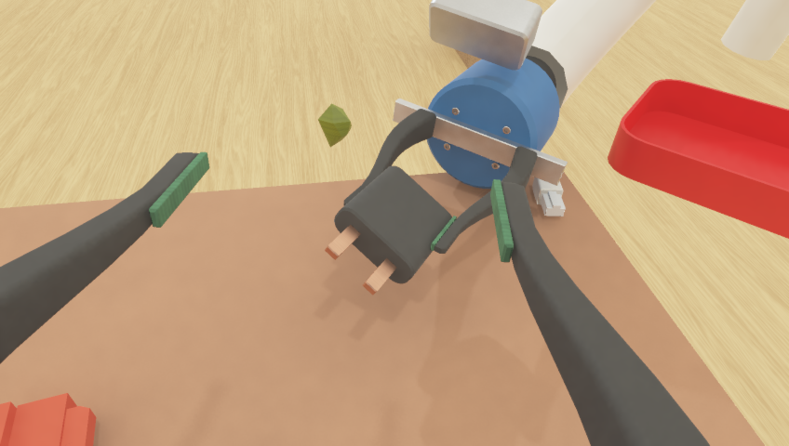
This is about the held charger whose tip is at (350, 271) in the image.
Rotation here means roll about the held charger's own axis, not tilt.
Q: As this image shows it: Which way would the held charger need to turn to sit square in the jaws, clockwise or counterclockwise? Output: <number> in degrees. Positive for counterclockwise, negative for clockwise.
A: 24
